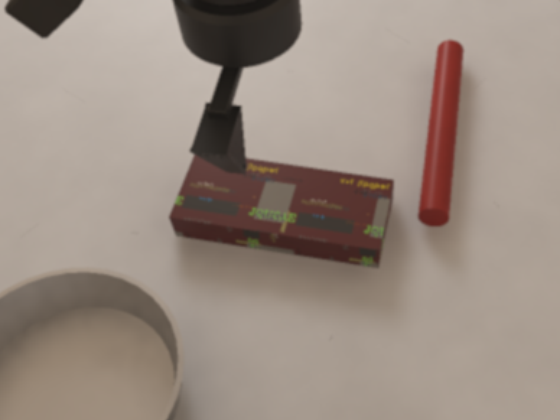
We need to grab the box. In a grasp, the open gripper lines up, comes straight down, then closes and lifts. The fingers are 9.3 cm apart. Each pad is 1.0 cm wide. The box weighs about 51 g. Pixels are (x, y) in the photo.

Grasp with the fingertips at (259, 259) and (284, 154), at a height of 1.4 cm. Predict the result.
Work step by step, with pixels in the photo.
Way in: clear.
The fingers overlap it by 0.9 cm from their tips.
Width at the pads: 6.1 cm
Once gripped, the pads press on it head-on.
Weight: about 51 g
Center of mass: (284, 207), 0.9 cm horizontally from the middle of where it's gripped
The pads can hold that.
Answer: It's held firmly, and lifts cleanly.
